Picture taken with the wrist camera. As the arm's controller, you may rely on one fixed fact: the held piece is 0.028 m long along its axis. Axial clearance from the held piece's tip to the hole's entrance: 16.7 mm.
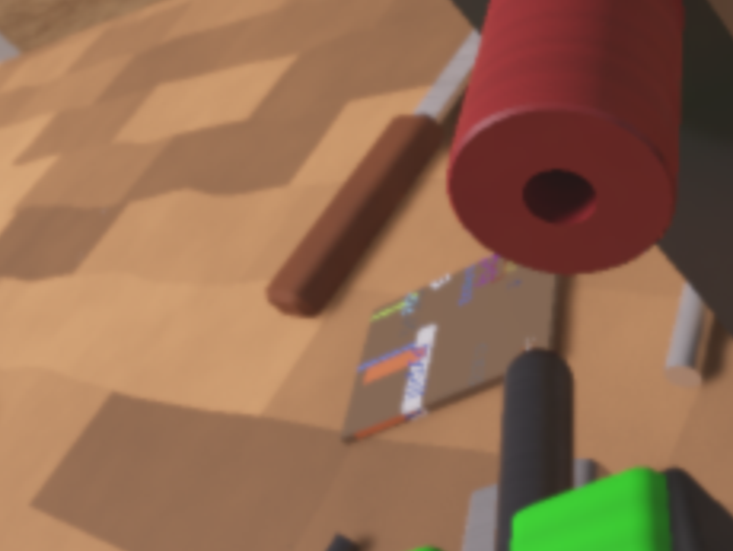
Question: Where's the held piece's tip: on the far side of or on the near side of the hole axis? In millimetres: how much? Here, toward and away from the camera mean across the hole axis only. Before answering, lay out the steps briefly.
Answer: Tip at [539, 356], hole at [559, 197]
Gap along the axis ≈ 16.7 mm
Pushed straight in, it lands at [562, 197]
Its miss has a component of 0.6 px to the near side
Scale that way ≈ 8.94 px/mm
Offset = 0.6 / 8.94 = 0.1 mm
So: 0.1 mm to the near side

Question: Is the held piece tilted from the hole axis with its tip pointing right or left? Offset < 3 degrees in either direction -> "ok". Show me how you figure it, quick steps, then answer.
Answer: Tip at [539, 356]
10 mm back along its center line: [536, 476]
If it were straight, that would be at [522, 476]
The difference has a component of 14.3 px right
At about 15.51 px/mm, that's 14.3 / 15.51 = 0.9 mm
Its back end leans asin(0.9 / 10) = 5° that way, so its tip points left
So: left
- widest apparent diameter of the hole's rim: 75 px
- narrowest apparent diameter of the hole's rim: 55 px
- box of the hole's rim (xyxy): [522, 169, 597, 224]
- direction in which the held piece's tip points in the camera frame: [0.02, -0.67, 0.74]
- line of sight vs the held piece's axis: 50 degrees
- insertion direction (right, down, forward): [0.11, -0.67, 0.73]
